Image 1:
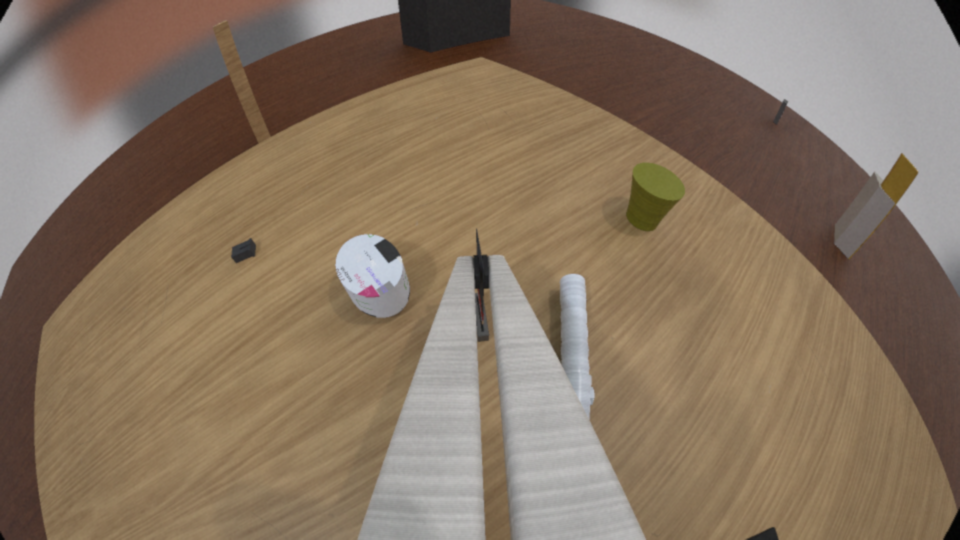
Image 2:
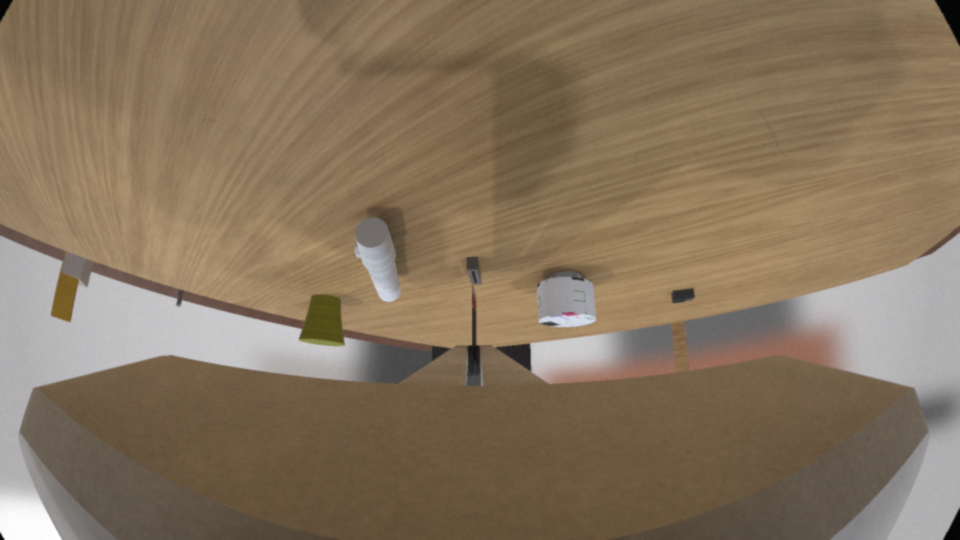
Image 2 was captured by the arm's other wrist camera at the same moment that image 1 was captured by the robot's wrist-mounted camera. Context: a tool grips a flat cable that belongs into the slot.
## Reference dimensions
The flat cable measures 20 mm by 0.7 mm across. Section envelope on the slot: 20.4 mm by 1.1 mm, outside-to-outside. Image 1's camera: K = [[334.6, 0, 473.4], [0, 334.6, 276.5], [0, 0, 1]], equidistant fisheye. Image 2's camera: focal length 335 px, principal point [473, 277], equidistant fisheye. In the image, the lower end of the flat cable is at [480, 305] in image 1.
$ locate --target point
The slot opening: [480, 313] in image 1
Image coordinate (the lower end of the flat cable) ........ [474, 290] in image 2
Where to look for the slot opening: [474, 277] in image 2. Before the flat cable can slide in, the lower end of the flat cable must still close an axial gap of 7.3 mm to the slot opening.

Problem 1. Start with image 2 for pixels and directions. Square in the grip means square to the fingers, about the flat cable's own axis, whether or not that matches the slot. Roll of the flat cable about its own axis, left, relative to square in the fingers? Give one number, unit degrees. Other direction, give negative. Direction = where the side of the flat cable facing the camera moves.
5
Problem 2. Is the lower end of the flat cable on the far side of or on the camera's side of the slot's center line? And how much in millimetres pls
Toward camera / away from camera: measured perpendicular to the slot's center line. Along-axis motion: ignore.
Far side, 0.1 mm
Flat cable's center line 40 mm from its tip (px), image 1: [479, 254]
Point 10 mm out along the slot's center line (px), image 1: [480, 303]
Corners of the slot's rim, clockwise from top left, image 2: [471, 271], [473, 271], [477, 283], [475, 283]
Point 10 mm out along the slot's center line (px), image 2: [474, 295]
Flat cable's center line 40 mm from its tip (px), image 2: [474, 366]
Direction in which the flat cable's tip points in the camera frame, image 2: [0.00, -0.95, 0.32]
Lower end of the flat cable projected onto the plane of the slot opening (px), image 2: [474, 277]
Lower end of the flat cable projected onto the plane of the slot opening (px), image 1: [480, 313]
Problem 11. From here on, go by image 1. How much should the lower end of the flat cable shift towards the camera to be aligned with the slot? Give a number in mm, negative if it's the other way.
0.1
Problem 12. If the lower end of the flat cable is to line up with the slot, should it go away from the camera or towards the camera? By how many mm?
Towards, 0.1 mm
